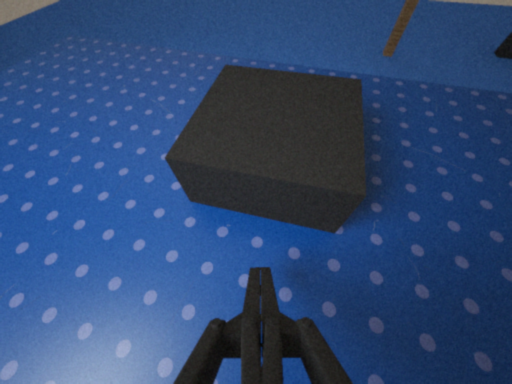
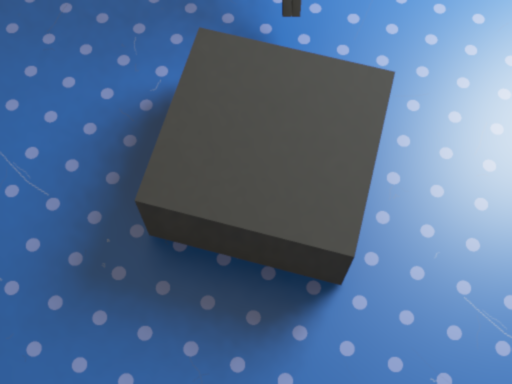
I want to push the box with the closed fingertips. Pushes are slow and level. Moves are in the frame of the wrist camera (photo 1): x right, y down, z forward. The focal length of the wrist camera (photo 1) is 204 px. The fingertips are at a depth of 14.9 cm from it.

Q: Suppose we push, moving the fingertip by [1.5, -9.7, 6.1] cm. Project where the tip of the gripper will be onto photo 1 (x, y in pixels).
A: [273, 156]

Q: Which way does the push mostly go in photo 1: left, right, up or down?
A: up

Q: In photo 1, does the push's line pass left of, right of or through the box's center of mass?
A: Through it

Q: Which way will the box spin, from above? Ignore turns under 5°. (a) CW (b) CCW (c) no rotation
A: c

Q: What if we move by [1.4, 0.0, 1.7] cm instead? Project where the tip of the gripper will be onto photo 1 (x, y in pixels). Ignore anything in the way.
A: [277, 266]

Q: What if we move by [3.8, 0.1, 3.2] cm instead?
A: [302, 261]

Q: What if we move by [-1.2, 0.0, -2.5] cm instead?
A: [241, 292]
